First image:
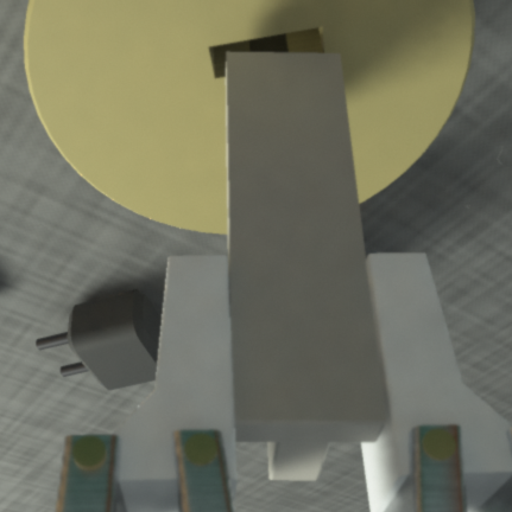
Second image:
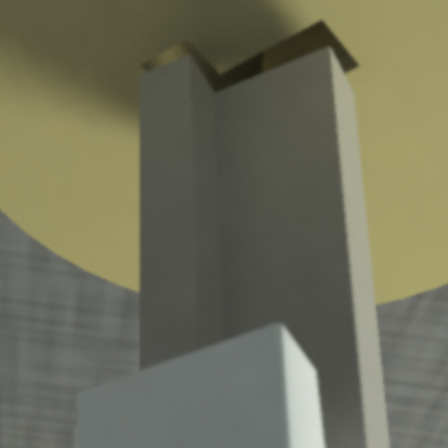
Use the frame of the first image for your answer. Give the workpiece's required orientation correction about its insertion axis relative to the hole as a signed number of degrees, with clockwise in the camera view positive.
-11°
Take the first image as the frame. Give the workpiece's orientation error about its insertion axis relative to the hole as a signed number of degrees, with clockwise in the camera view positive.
11°
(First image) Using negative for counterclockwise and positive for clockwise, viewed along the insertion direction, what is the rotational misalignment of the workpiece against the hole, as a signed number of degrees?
+11°
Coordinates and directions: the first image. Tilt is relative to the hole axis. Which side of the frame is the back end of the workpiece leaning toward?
Left
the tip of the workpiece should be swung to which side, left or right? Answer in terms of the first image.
left
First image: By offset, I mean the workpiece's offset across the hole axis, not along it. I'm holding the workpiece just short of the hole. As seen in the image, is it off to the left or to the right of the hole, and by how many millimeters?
To the right, 1 mm
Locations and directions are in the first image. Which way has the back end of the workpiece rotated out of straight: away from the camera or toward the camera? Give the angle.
Away from the camera, 5°
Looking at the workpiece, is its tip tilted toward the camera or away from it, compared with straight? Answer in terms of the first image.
toward
